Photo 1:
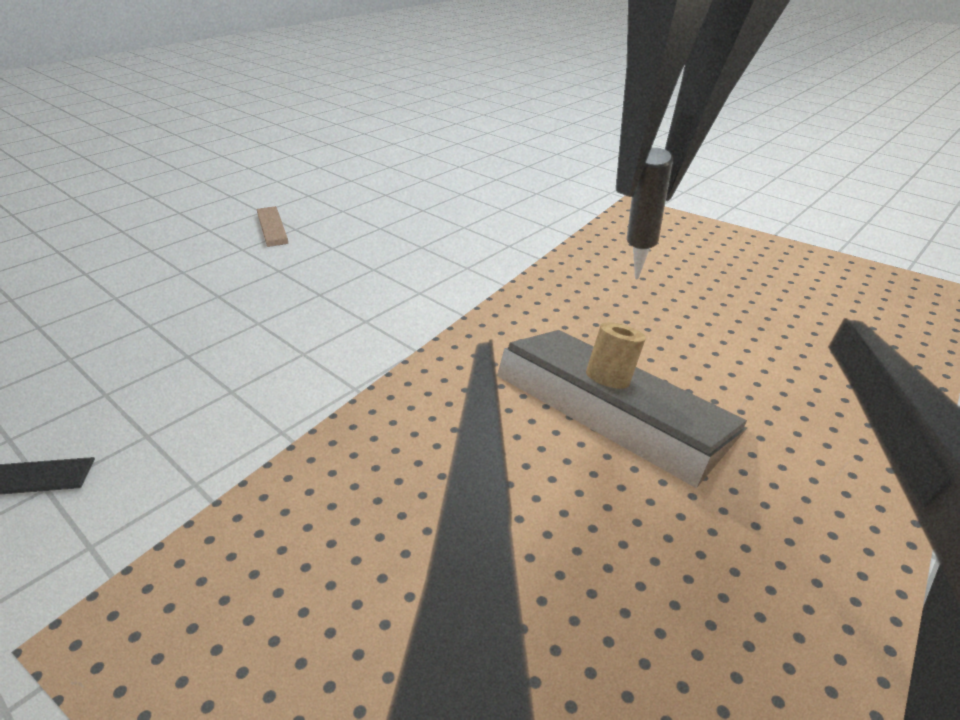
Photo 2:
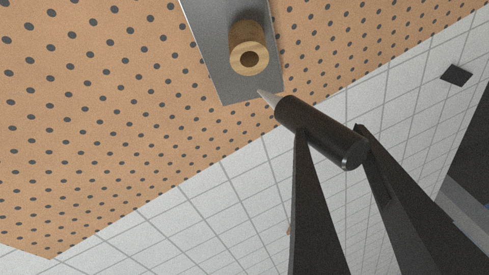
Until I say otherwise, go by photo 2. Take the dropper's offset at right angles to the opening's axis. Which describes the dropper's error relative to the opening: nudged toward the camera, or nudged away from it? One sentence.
It's nudged away from the camera.
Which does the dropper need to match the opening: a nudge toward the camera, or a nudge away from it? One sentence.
It needs a nudge toward the camera.
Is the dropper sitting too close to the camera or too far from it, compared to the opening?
Too far
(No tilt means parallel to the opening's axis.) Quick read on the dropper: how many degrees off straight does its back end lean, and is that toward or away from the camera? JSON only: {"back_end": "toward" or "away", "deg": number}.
{"back_end": "toward", "deg": 8.0}
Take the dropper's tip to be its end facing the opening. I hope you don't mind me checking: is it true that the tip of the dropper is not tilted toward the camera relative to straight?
Yes
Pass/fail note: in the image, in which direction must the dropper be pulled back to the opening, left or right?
Left
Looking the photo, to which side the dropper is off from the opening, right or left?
Right
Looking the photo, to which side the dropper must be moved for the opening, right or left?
Left
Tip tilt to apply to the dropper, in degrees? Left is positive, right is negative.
-29.0°
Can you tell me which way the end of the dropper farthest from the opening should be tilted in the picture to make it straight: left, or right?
Left
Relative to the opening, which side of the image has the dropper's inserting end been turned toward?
Left
